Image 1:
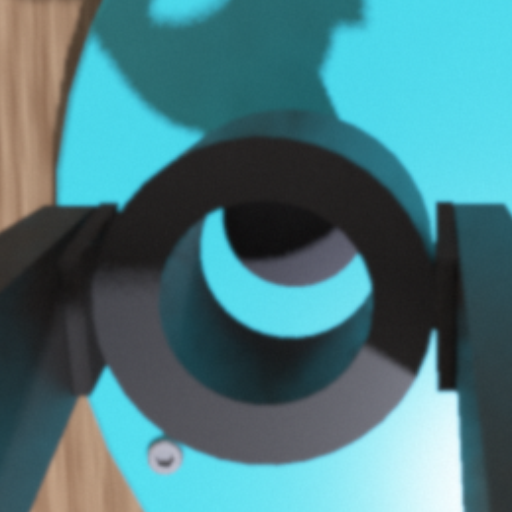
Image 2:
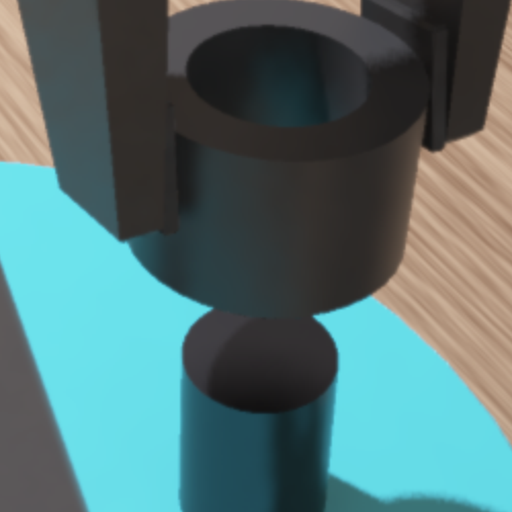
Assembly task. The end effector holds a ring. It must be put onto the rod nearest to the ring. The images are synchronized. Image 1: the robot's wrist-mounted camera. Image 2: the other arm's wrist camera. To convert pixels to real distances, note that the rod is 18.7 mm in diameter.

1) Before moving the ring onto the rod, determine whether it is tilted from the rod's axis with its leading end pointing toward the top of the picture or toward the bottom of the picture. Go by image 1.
Up

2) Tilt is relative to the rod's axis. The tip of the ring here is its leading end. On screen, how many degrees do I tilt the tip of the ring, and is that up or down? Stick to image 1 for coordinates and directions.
2°, down

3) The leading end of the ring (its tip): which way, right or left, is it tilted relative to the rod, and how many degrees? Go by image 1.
Right, 4°

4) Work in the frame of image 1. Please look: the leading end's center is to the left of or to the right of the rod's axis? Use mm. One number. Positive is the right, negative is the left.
0

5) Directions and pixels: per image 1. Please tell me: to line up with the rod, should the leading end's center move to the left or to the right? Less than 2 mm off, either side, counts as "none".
none

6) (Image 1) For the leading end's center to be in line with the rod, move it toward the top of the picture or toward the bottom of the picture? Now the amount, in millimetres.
0 mm

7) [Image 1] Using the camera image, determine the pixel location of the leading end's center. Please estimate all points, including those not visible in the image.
(291, 250)

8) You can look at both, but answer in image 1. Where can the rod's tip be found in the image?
(295, 216)

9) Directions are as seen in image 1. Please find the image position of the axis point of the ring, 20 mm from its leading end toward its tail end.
(266, 302)

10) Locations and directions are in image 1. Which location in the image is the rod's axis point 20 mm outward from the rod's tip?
(288, 246)

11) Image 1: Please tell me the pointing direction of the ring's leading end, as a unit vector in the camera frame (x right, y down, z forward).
[-0.04, -0.14, 0.99]

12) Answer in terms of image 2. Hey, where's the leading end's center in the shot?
(263, 227)

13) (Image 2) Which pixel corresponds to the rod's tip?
(259, 354)

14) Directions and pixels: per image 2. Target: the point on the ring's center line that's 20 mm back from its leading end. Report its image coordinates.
(277, 78)

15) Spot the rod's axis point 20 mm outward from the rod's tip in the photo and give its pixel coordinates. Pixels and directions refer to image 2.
(267, 229)

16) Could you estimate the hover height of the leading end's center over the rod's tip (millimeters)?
20 mm

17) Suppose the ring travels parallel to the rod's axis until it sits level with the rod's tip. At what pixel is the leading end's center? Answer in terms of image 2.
(256, 353)

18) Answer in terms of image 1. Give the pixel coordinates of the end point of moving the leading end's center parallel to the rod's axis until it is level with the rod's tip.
(298, 219)
